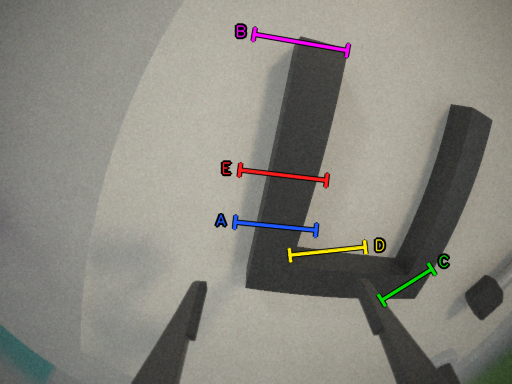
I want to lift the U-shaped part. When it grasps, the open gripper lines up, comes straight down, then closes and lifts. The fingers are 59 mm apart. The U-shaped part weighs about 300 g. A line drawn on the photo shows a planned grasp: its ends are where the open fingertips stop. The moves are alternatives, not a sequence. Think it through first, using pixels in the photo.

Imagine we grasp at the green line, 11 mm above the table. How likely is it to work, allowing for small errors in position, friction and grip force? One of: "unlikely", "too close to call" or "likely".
Open fingertips: (381, 300) and (431, 269)
Way in: clear.
The fingers overlap it by 16 mm from their tips.
They meet a corner or a slope.
That's too steep for friction to hold.
Answer: unlikely

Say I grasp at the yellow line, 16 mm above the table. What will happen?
Open fingertips: (290, 255) and (365, 247)
Way in: a finger hits the U-shaped part at (289, 261).
Answer: A finger hits the U-shaped part on the way in.
